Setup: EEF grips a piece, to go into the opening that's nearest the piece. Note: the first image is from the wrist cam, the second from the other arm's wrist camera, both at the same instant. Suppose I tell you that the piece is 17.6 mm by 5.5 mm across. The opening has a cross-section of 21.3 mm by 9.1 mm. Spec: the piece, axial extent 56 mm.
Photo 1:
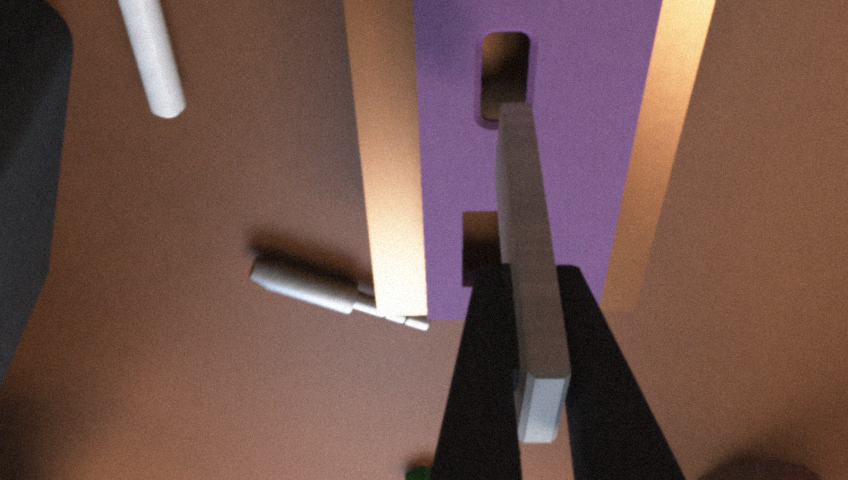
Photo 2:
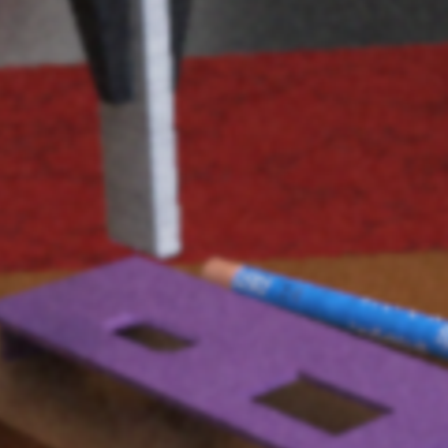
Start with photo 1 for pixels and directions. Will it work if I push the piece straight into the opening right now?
Yes. It's lined up and straight, so push it straight in.
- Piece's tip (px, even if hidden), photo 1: (512, 139)
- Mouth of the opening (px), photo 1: (504, 81)
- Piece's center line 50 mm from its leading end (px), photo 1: (539, 374)
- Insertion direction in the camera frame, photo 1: [0.00, -0.73, 0.68]
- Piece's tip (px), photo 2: (143, 247)
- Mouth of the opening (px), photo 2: (150, 332)
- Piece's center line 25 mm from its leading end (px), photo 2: (135, 126)
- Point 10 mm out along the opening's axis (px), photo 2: (148, 287)
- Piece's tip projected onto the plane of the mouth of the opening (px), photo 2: (148, 331)
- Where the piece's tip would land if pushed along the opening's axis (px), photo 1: (505, 78)
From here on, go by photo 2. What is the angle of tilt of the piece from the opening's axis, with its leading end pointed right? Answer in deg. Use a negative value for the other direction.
0
